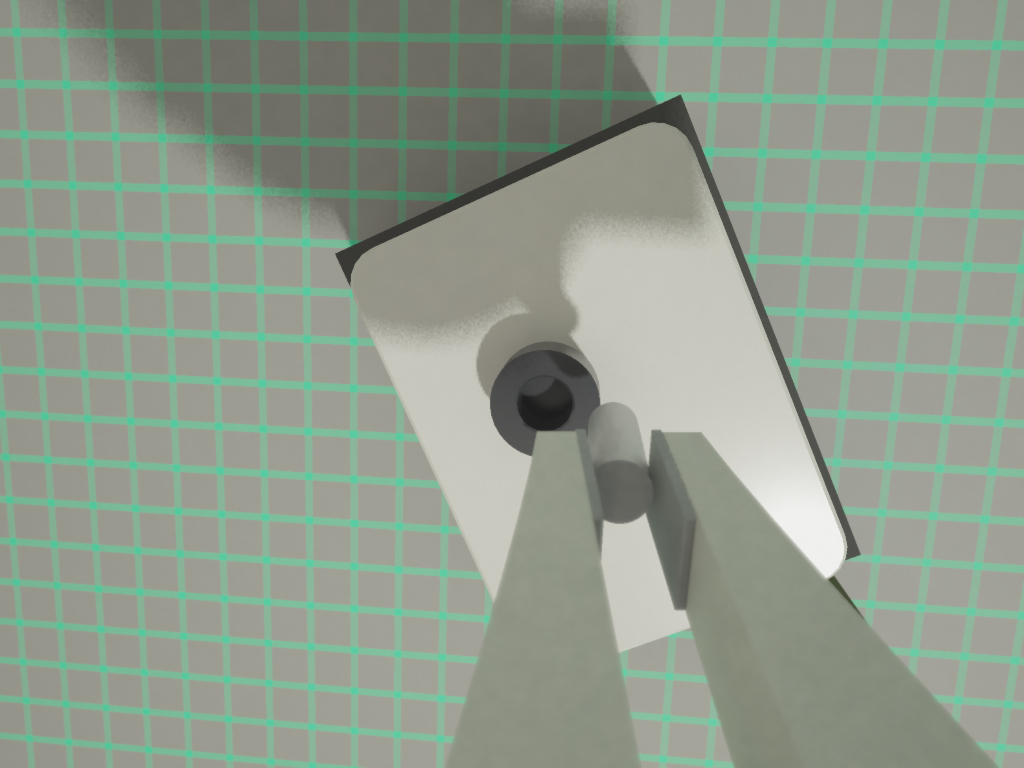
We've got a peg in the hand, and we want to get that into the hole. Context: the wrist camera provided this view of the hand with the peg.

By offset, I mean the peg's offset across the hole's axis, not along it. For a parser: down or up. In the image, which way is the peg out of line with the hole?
up
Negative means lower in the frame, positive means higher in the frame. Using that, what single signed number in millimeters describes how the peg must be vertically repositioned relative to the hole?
-0.7 mm
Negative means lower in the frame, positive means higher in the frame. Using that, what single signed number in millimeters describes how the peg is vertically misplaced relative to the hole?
+0.7 mm
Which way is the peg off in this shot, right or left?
It's off to the right.
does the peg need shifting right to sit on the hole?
no
